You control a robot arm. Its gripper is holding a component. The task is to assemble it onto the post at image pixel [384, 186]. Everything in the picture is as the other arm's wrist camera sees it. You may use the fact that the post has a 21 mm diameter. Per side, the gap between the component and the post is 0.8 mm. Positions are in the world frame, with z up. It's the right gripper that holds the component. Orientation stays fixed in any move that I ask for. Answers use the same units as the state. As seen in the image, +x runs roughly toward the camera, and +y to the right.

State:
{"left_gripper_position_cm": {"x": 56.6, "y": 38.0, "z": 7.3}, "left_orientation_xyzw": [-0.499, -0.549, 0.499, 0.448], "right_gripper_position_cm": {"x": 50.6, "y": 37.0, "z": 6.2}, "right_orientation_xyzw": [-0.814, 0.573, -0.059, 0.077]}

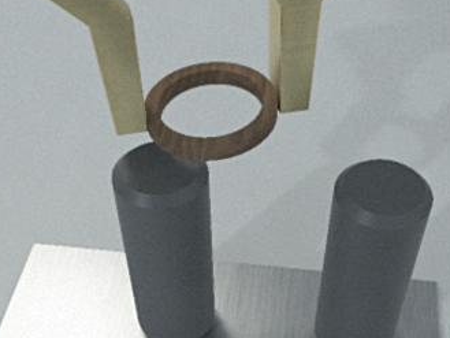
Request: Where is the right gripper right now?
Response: {"x": 50.6, "y": 37.0, "z": 6.2}

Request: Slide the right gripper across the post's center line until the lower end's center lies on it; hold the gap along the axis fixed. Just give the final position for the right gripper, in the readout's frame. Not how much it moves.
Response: {"x": 51.9, "y": 40.8, "z": 6.2}
